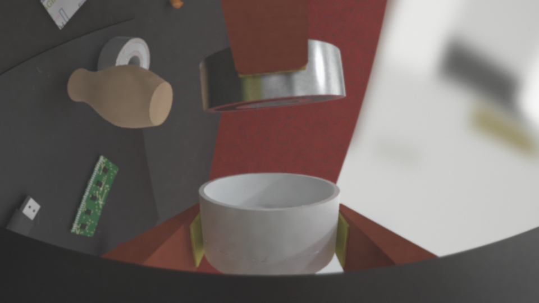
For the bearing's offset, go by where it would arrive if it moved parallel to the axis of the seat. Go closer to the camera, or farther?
Farther.
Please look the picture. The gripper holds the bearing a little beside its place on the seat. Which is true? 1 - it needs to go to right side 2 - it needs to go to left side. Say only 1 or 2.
2
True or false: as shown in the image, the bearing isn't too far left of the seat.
True
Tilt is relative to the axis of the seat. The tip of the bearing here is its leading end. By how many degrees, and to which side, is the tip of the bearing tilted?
6° to the right
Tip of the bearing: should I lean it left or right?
Left.
